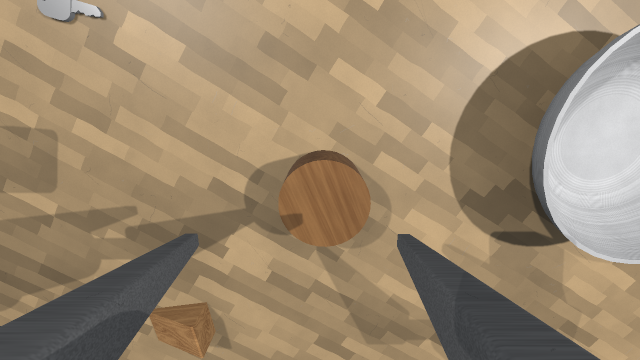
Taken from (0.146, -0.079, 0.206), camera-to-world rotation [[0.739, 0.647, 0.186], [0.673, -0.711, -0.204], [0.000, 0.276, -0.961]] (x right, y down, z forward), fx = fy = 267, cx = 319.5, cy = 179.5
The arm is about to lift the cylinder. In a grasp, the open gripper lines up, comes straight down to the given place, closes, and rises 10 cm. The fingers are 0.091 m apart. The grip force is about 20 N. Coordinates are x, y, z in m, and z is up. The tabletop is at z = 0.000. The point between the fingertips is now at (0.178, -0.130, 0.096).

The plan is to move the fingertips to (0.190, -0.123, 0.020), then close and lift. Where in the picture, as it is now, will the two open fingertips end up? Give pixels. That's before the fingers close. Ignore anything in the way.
(262, 191) and (386, 192)

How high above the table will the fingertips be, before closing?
0.020 m

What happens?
It's held firmly, and lifts cleanly.
